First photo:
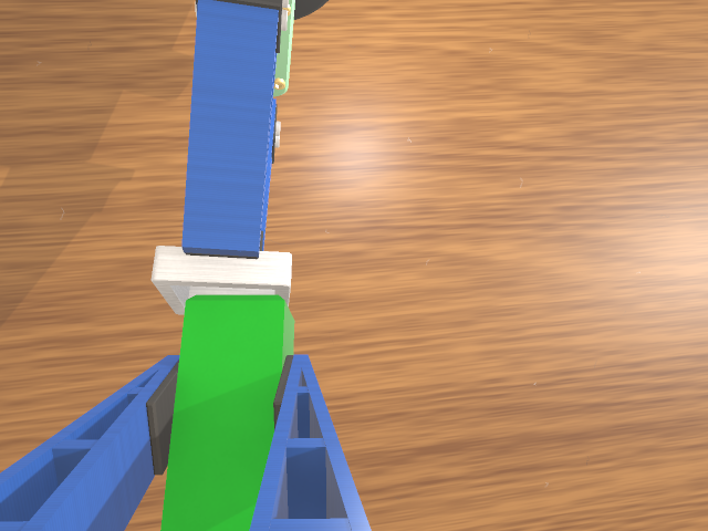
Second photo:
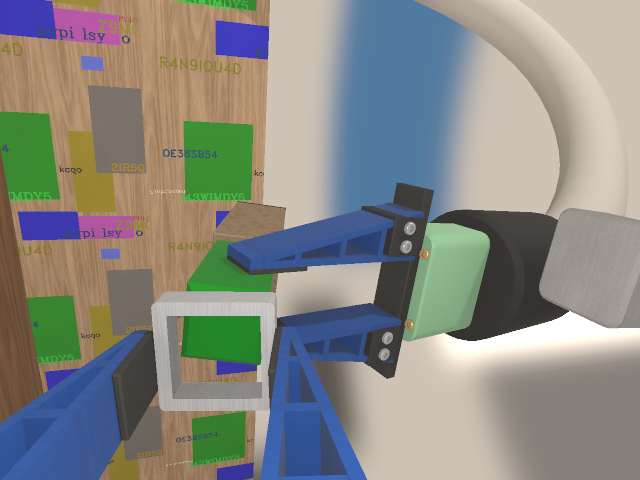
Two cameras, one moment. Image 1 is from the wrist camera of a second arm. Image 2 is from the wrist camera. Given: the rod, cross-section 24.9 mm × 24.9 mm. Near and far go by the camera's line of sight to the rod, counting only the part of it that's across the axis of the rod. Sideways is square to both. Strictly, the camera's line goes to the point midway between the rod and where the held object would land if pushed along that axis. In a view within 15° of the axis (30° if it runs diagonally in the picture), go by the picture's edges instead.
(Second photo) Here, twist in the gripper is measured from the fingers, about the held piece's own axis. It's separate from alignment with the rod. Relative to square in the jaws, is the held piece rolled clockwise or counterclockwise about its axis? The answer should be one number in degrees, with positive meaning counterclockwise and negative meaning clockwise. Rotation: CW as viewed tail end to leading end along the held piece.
-1

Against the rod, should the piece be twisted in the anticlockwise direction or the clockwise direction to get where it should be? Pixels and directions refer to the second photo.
clockwise

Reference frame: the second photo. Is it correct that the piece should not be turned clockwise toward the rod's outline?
No

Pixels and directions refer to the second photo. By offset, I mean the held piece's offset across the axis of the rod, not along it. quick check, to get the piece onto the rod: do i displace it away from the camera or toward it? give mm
toward the camera, 5 mm

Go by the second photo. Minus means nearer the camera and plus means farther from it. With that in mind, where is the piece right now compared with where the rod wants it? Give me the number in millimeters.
+5 mm

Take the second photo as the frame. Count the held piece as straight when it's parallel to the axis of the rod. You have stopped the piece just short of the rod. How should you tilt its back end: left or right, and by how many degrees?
Right, 2°

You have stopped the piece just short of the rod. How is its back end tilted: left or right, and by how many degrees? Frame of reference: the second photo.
Left, 2°
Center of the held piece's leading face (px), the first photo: [227, 301]
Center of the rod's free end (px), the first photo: [245, 304]
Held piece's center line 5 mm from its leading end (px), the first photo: [229, 284]
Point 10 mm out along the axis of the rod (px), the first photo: [247, 270]
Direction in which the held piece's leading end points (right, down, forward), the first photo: [0.01, 0.94, -0.35]
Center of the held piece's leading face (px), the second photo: [221, 343]
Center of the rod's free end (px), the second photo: [224, 327]
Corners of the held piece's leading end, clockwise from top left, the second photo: [161, 291], [276, 291], [278, 392], [169, 393]
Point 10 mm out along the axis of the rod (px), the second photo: [218, 343]
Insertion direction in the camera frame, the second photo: [-0.06, -0.24, 0.97]
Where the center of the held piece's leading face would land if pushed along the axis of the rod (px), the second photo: [222, 342]
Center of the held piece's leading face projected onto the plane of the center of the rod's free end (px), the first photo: [227, 304]

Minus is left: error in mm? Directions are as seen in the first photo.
-5 mm

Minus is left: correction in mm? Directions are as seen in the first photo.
5 mm
